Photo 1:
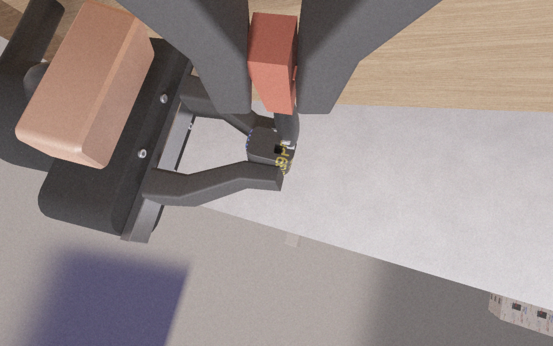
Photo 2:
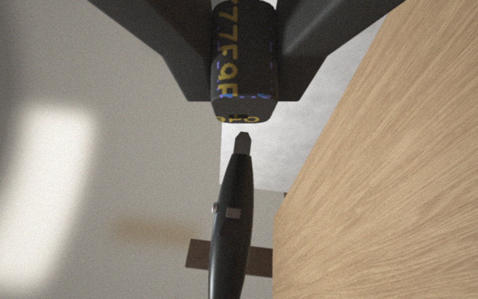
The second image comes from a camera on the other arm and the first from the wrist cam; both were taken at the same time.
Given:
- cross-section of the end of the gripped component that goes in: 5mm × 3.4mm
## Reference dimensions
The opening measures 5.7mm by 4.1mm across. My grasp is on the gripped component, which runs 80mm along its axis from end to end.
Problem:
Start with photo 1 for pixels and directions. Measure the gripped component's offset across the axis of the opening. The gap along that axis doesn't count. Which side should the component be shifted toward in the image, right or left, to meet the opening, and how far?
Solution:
Left, 6.3 mm
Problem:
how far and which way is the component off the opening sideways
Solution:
6.3 mm right
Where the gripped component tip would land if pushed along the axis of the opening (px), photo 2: (244, 122)
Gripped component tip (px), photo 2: (244, 132)
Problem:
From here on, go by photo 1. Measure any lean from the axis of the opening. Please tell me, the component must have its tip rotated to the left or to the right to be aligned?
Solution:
To the left.
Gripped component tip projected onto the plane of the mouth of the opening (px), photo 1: (291, 148)
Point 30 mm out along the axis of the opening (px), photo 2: (238, 224)
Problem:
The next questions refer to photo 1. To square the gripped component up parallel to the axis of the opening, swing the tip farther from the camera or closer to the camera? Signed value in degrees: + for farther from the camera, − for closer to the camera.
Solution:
-7
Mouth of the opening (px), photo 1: (278, 148)
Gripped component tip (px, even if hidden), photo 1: (292, 145)
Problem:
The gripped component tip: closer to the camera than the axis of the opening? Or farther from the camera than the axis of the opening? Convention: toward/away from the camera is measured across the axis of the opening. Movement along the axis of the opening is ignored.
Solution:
Farther
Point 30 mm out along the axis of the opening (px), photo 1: (281, 121)
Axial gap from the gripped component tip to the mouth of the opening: 3.3 mm
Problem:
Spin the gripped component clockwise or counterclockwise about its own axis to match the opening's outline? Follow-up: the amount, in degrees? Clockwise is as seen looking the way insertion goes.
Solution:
Clockwise, 2 degrees
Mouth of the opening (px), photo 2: (238, 116)
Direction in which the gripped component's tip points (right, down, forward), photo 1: [0.11, 0.19, 0.98]
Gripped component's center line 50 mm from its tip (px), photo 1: (282, 100)
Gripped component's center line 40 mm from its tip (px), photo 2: (226, 273)
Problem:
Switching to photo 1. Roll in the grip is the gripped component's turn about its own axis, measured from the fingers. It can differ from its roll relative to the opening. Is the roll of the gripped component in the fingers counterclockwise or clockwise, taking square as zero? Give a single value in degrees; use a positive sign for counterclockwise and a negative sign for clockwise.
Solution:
-11
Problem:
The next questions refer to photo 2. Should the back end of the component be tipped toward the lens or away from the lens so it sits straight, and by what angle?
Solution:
Away from the lens, 7°
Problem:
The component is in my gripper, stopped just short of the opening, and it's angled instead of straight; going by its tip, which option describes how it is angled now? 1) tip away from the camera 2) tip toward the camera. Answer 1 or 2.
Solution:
1
